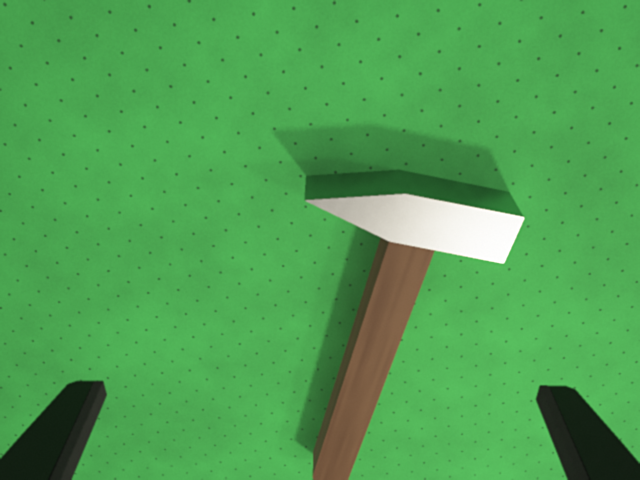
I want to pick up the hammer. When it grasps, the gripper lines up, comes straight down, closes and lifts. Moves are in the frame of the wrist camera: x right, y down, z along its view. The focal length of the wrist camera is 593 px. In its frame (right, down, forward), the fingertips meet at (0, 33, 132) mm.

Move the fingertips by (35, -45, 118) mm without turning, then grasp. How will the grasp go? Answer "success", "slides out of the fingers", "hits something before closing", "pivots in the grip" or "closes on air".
success
